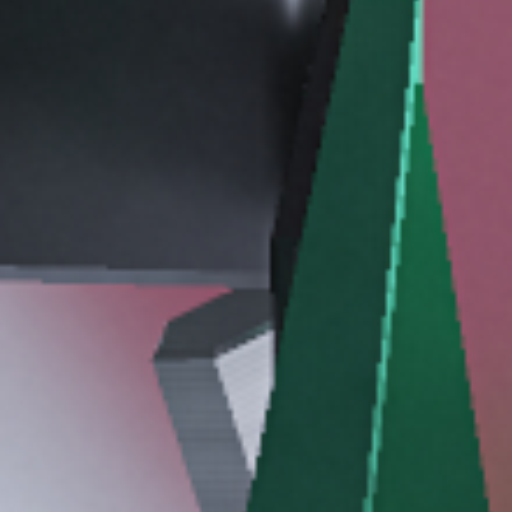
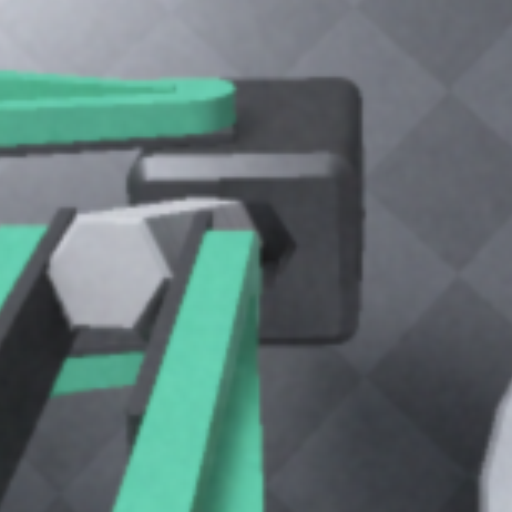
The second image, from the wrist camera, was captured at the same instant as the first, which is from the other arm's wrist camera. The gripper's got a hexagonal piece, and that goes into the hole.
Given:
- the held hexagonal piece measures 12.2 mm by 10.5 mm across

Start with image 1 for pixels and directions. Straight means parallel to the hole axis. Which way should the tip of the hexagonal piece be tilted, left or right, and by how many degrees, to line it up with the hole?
Right, 16.0 degrees

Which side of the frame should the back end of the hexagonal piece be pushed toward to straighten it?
Left

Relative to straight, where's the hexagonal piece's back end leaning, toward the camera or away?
It's leaning toward the camera.

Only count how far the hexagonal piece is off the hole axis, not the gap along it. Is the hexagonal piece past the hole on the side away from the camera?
No

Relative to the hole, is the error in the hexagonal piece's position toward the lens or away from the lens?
Toward the lens

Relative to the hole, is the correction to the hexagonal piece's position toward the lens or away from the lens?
Away from the lens

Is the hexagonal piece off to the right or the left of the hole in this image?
The right

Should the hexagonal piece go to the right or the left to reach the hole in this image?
The left
